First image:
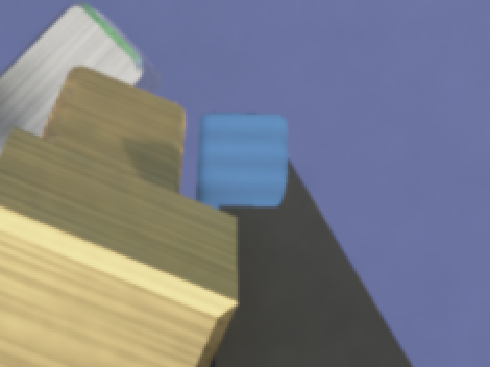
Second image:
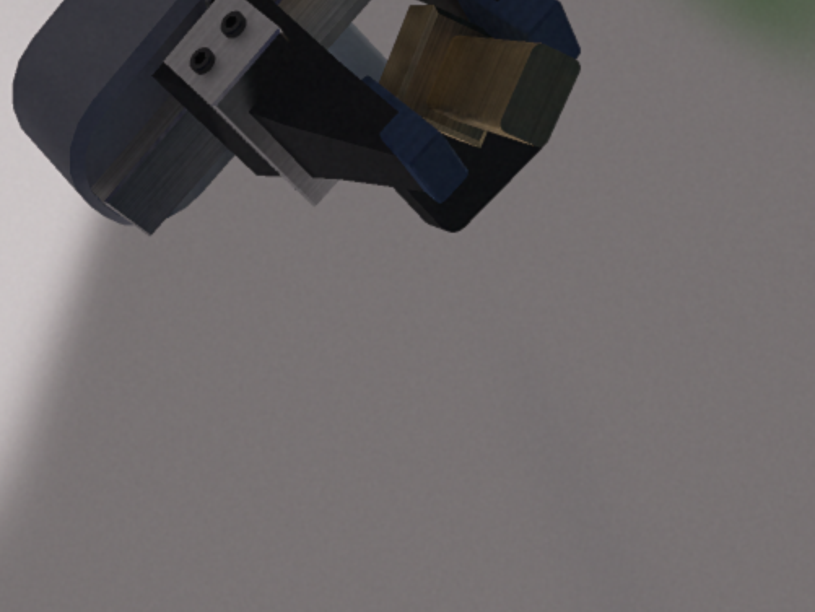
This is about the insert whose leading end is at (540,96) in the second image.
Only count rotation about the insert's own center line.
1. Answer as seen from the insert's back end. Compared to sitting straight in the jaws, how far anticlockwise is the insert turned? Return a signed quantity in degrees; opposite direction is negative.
-21.5
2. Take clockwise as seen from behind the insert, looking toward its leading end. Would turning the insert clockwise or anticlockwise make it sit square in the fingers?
Anticlockwise
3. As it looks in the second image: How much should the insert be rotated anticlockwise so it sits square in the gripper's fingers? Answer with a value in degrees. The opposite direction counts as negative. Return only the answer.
-21.5
